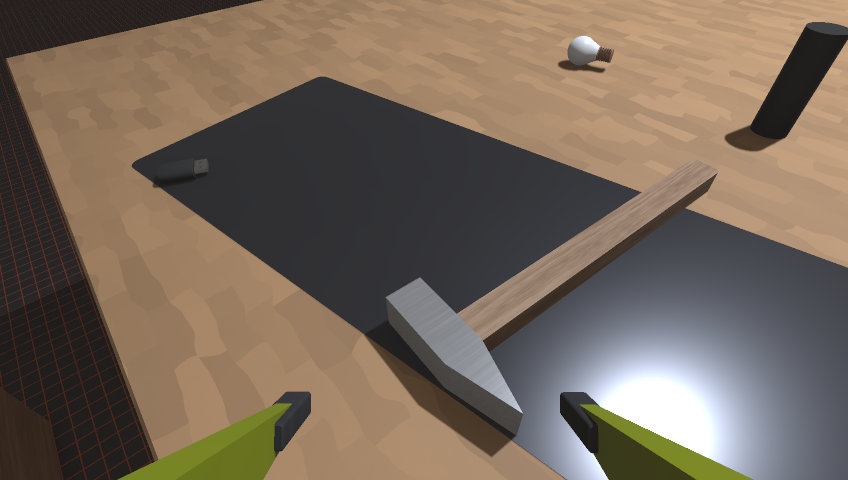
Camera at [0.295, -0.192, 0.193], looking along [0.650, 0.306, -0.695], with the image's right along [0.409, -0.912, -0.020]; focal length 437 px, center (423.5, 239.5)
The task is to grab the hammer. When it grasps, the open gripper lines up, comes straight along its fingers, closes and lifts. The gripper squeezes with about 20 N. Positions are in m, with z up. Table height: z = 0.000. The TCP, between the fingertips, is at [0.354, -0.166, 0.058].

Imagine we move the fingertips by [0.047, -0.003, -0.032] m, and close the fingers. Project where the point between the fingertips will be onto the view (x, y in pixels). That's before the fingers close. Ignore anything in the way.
[482, 344]

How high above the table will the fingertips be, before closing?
0.025 m

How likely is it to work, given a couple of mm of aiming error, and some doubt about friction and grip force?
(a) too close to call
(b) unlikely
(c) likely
b
